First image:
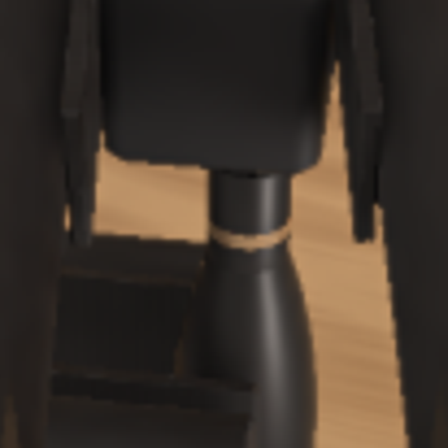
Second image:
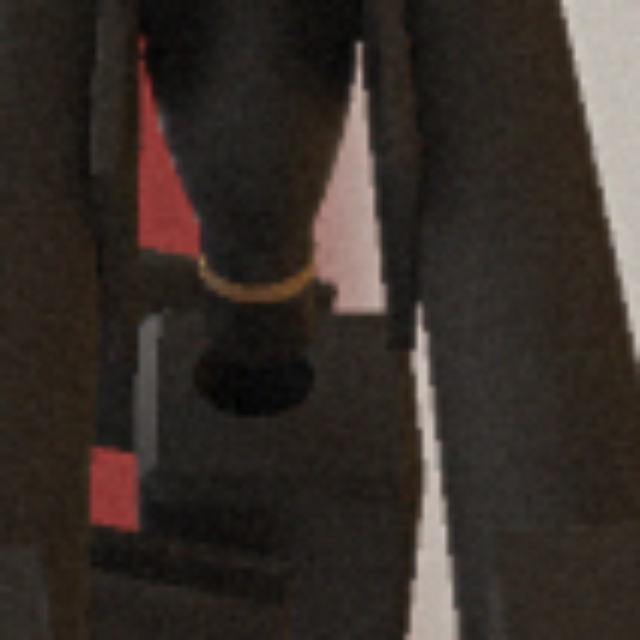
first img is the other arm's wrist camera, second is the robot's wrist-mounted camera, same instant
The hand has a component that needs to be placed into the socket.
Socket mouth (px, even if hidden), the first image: (236, 129)
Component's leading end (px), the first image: (250, 156)
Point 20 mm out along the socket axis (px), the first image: (234, 263)
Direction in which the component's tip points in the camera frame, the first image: [0.02, -0.94, -0.33]
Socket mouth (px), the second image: (253, 374)
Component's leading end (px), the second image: (260, 330)
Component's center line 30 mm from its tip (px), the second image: (252, 68)
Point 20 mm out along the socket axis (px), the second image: (259, 209)
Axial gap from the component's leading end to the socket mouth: 4.1 mm
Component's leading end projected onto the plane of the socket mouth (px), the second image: (259, 362)
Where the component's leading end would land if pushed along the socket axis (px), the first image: (250, 127)

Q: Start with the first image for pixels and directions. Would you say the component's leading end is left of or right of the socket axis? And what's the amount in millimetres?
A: Right, 1.8 mm

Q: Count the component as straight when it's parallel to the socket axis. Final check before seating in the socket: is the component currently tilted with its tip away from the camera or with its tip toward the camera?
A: It is tilted with its tip 3° away from the camera.

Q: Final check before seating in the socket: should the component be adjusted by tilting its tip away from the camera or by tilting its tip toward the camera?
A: It should be adjusted by tilting its tip 3° toward the camera.

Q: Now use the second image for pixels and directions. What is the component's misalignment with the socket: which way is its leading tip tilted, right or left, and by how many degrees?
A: Right, 3 degrees
